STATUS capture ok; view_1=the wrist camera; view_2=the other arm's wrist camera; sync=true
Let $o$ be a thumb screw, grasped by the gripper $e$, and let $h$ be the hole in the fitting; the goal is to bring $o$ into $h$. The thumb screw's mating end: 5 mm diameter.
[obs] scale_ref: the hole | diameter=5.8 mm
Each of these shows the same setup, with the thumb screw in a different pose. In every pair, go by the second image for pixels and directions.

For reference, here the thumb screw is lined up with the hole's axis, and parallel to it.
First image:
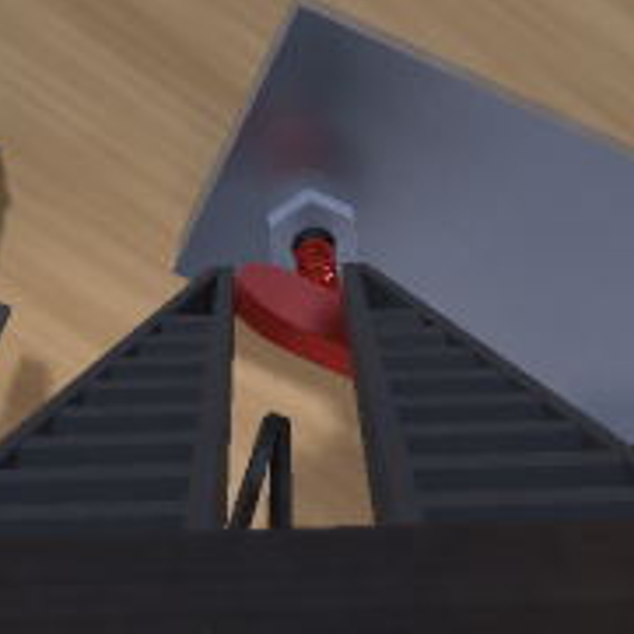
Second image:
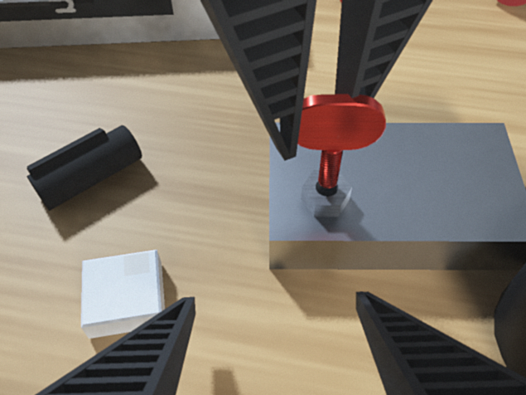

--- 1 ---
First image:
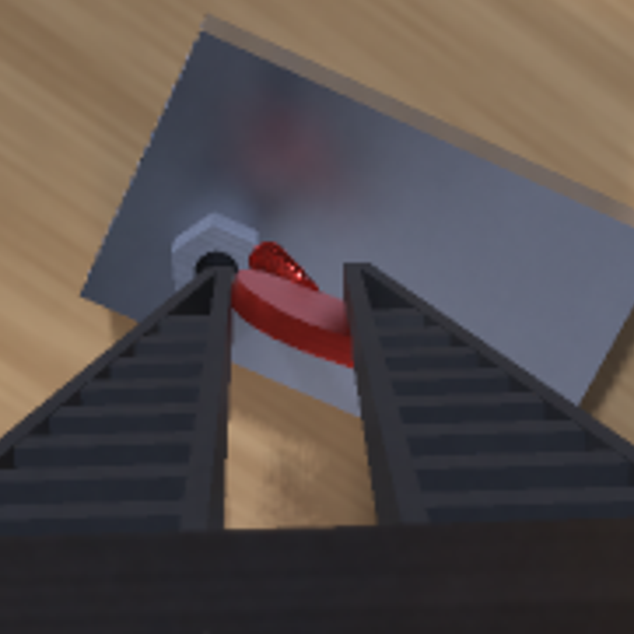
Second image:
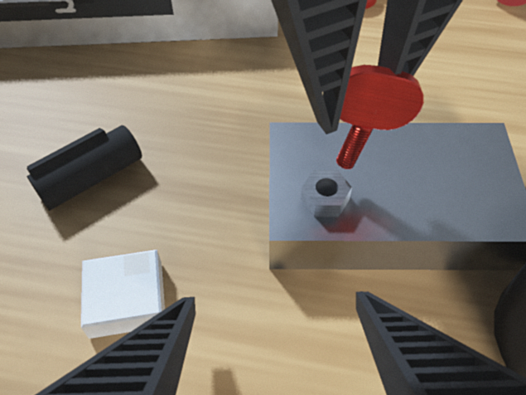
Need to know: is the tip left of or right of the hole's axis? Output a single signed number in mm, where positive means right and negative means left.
3.5
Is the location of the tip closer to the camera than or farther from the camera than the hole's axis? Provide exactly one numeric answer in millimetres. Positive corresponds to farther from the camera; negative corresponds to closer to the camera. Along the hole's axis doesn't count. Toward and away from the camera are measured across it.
6.1
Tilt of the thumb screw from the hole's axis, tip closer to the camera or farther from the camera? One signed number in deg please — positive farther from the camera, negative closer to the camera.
-10
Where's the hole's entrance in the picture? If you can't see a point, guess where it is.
(326, 187)
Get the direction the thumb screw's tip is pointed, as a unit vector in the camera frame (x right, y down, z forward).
[-0.24, 0.65, 0.72]
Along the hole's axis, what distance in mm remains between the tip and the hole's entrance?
3.1 mm

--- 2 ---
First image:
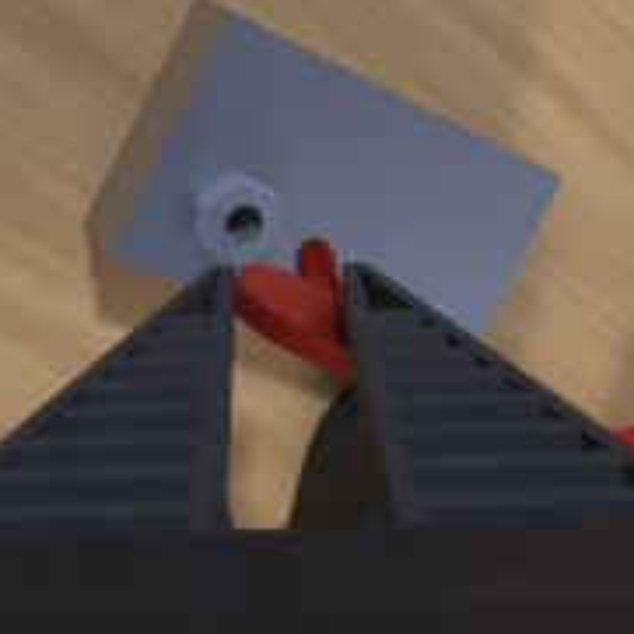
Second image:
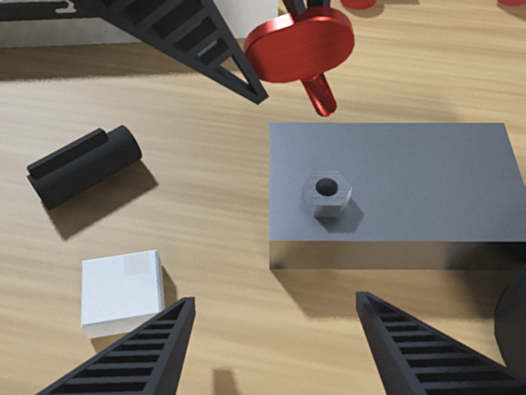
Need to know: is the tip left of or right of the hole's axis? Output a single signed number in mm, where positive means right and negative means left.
-2.5
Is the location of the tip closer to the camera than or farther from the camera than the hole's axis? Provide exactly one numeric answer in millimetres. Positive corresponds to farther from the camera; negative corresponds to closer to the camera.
3.8
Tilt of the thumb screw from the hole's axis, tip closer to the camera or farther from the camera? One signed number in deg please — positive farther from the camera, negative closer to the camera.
12
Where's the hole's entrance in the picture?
(326, 187)
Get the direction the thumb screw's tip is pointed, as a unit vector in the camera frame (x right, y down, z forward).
[0.35, 0.41, 0.84]
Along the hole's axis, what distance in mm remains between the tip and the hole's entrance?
24.0 mm

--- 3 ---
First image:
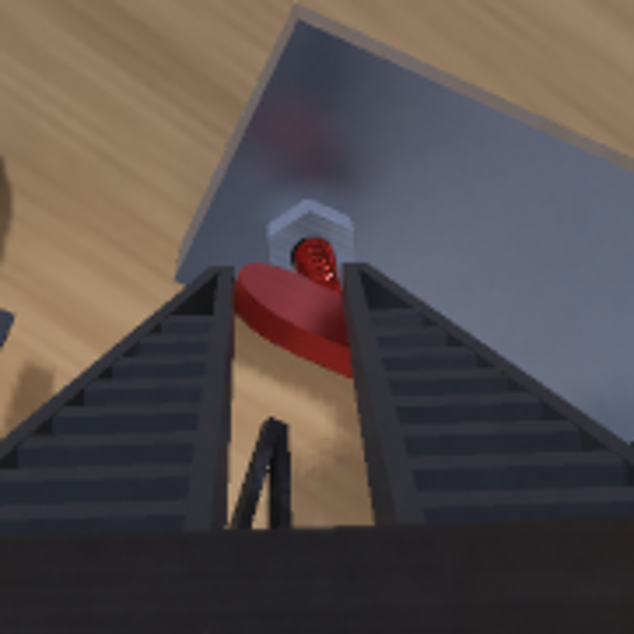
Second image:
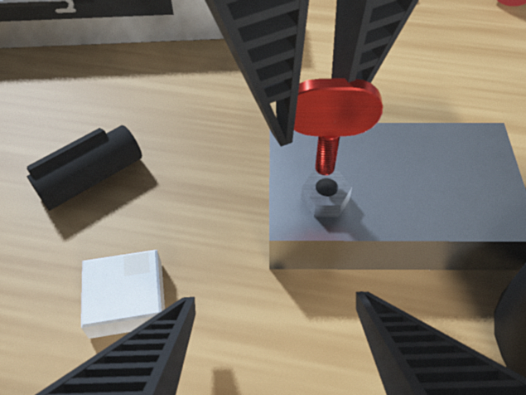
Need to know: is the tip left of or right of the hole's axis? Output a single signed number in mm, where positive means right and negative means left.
-1.2
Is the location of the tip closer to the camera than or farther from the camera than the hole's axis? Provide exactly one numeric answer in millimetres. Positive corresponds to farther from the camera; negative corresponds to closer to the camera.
1.8
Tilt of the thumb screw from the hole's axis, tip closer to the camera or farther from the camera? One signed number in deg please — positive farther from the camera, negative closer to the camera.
0
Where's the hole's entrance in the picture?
(326, 187)
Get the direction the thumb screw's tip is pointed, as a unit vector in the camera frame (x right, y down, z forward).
[0.01, 0.57, 0.82]
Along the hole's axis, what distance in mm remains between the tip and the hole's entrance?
5.2 mm

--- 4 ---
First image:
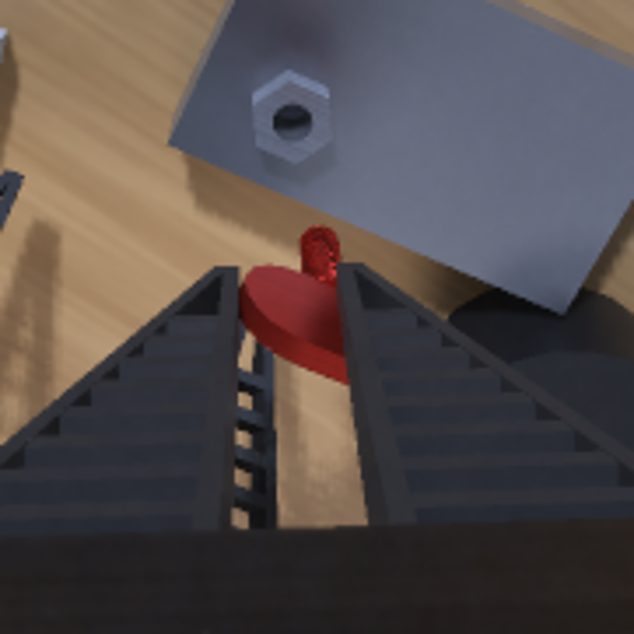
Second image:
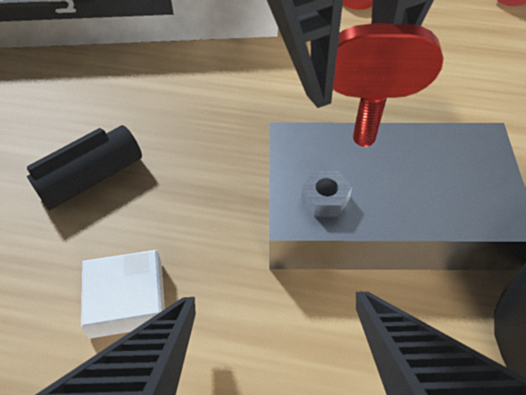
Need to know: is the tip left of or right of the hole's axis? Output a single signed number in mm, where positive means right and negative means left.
6.3
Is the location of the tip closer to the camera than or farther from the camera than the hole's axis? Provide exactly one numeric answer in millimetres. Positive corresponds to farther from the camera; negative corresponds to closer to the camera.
-4.0
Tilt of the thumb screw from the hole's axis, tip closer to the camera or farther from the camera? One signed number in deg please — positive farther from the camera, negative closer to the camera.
1
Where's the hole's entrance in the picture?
(326, 187)
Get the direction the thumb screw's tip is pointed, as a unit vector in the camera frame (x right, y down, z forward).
[0.00, 0.56, 0.83]
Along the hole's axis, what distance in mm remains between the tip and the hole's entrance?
24.6 mm

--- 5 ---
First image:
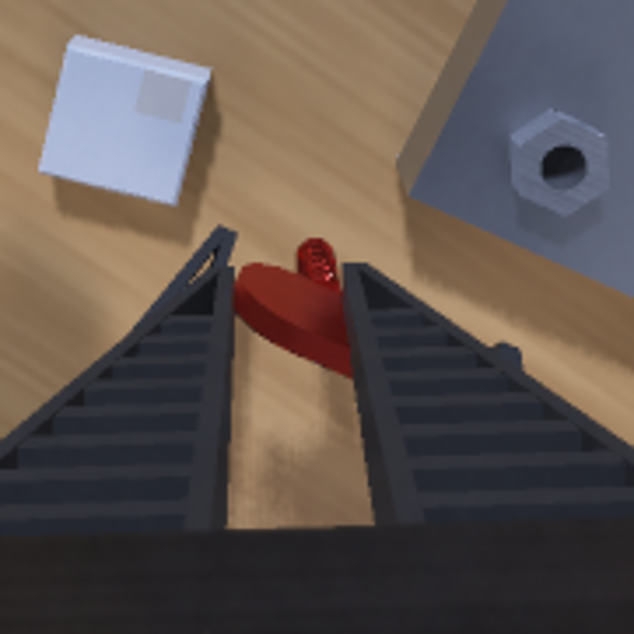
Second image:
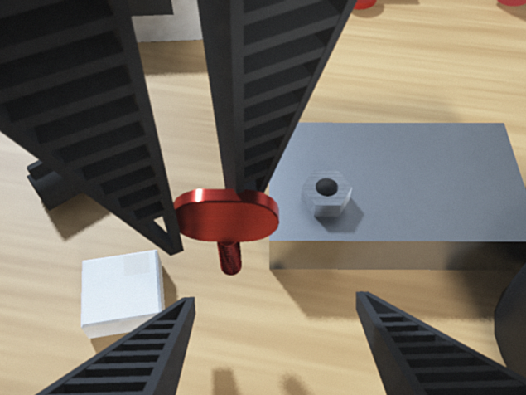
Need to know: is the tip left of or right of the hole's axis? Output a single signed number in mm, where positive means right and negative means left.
-22.2
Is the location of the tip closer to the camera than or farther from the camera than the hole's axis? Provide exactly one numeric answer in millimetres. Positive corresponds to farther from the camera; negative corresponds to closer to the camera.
-23.9
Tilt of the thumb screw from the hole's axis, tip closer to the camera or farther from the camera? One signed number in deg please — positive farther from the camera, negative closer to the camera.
0
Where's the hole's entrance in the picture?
(326, 187)
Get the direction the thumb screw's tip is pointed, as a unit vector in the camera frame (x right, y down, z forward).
[0.01, 0.57, 0.82]
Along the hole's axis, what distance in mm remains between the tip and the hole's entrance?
0.9 mm
